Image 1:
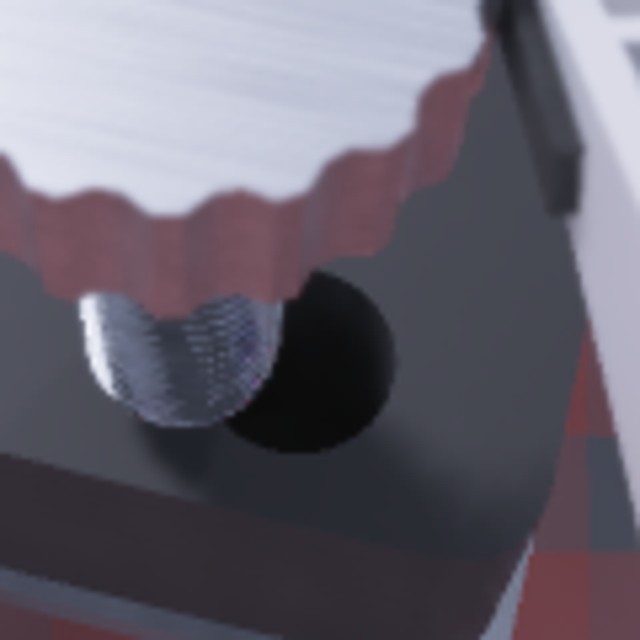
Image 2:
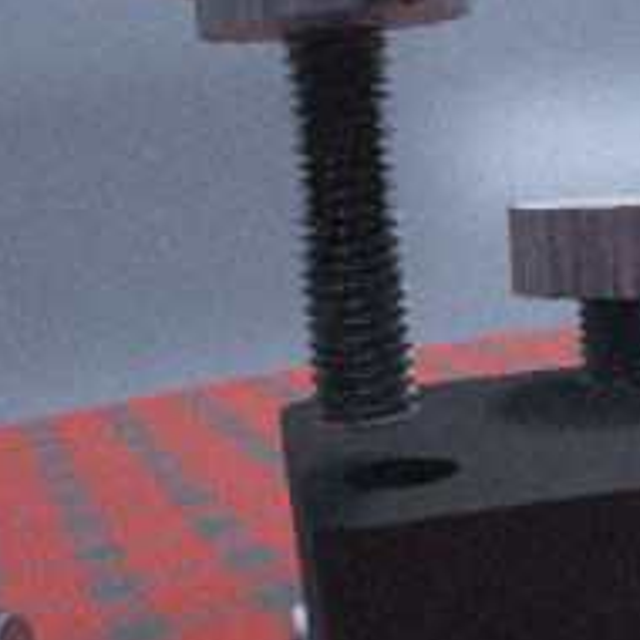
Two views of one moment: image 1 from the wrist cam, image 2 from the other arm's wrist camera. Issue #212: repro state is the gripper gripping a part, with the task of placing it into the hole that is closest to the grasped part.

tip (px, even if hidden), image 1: [183, 341]
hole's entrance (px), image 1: [297, 360]
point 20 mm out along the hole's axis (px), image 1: [306, 275]
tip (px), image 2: [367, 419]
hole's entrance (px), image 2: [400, 472]
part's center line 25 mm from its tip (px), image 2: [351, 250]
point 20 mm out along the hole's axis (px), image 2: [387, 333]
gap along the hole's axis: 6.4 mm
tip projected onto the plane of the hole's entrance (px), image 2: [371, 461]
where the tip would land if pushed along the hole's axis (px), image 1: [184, 367]

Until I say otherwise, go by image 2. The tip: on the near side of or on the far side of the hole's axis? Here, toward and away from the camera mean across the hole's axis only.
far side

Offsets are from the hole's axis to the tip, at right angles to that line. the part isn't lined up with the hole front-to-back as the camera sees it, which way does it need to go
forward, toward the camera

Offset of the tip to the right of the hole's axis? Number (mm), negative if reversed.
-4.0

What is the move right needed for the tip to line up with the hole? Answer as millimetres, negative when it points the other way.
4.0
